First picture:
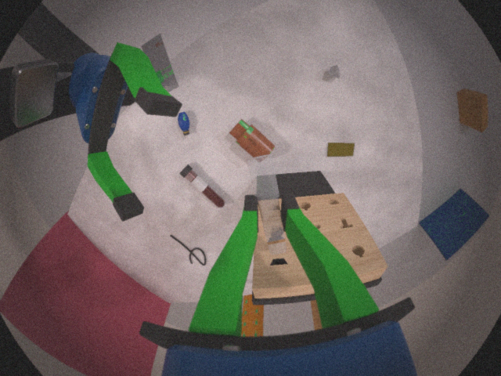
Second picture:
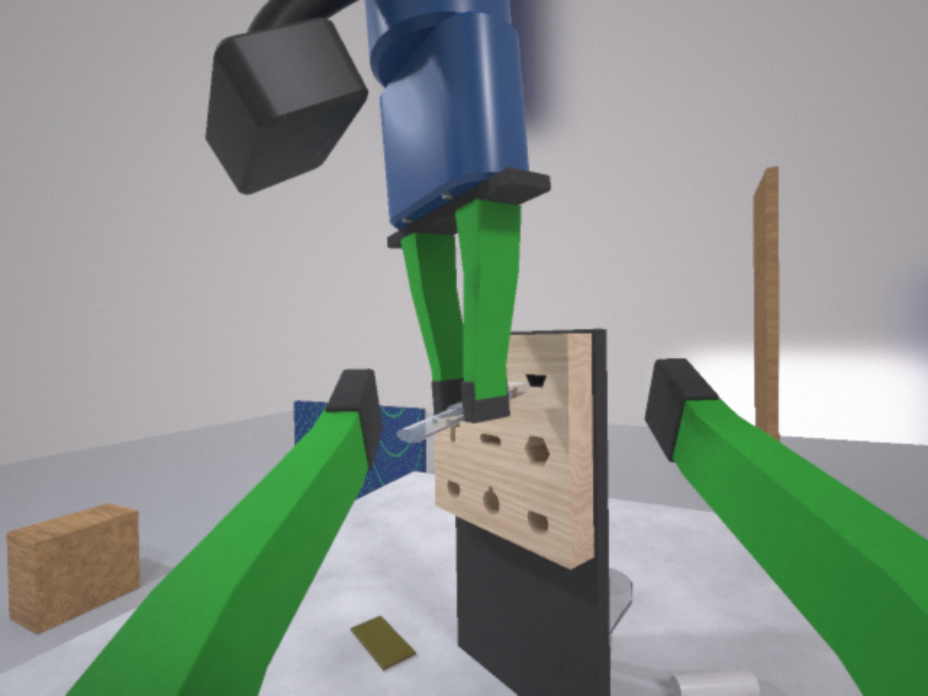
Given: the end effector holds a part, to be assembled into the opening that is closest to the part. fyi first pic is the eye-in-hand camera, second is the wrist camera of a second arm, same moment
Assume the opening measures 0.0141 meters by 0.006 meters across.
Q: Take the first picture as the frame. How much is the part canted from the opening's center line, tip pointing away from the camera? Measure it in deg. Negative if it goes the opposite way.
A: -10
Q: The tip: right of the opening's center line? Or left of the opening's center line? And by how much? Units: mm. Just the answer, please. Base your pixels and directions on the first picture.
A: Left, 0.1 mm
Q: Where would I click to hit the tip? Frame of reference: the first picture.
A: (278, 252)
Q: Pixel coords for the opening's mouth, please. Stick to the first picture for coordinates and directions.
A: (278, 261)
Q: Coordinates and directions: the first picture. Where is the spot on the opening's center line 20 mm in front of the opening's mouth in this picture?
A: (278, 246)
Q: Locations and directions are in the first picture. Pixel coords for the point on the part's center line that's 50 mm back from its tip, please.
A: (266, 193)
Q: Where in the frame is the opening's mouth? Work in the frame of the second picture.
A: (535, 380)
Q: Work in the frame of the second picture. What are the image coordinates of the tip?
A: (521, 386)
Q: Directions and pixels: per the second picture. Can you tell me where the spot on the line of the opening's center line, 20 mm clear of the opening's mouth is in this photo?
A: (508, 383)
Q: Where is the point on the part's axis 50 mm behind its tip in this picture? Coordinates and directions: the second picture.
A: (451, 417)
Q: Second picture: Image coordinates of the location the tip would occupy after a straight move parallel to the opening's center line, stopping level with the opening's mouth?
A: (535, 384)
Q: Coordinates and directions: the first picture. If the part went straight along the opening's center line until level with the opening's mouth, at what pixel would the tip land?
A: (278, 259)
